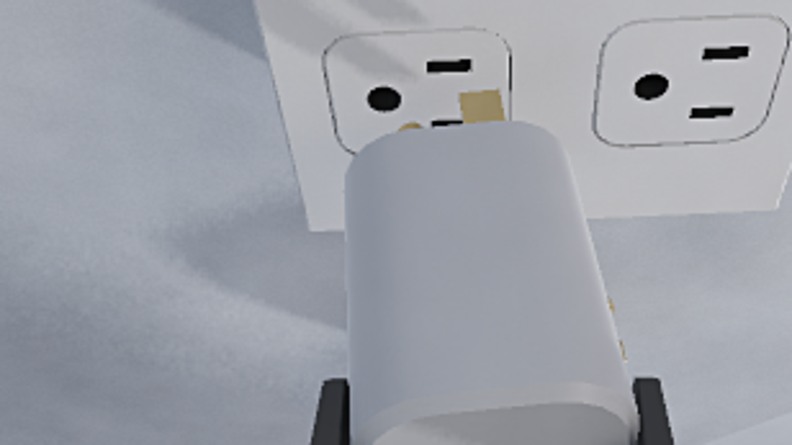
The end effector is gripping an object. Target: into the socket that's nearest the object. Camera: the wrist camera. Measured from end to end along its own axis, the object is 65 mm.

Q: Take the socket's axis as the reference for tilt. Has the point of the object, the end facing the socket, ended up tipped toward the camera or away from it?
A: Away from it

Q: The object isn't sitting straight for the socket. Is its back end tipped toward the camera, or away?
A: Toward

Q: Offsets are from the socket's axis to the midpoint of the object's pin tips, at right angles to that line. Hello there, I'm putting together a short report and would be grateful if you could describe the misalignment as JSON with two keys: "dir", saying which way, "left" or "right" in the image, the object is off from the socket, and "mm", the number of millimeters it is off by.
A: {"dir": "right", "mm": 4.4}

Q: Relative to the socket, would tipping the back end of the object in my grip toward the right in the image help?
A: No

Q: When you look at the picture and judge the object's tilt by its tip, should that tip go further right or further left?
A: The tip should go further right.

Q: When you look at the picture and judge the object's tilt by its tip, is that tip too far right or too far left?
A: The tip is too far left.
